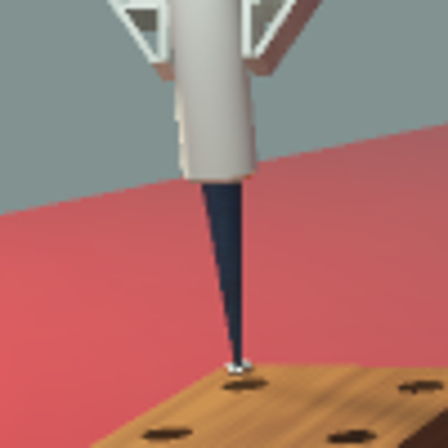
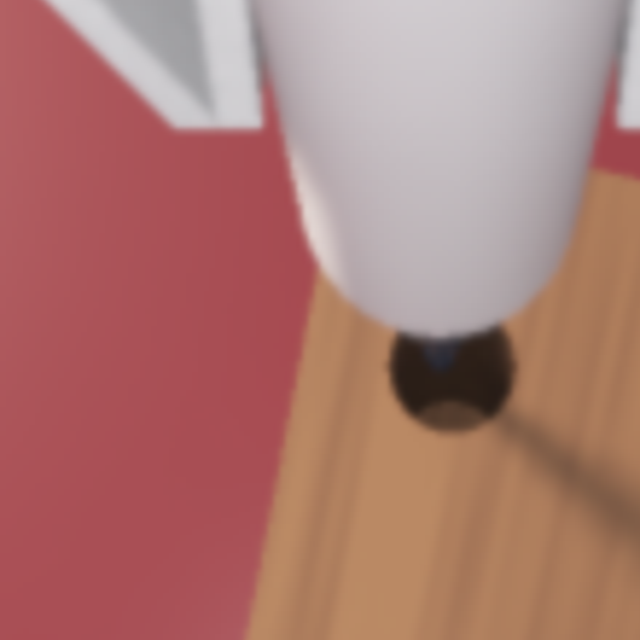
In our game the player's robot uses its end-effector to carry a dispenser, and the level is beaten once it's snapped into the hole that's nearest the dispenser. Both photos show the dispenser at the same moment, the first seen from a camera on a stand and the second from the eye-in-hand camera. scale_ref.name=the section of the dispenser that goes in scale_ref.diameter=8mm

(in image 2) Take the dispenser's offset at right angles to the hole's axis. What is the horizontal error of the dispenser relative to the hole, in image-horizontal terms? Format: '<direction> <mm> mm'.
left 1 mm
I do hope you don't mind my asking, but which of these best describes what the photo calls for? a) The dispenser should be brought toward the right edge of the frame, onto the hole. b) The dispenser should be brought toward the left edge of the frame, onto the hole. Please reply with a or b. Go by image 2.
a
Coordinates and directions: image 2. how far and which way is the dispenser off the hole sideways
1 mm left
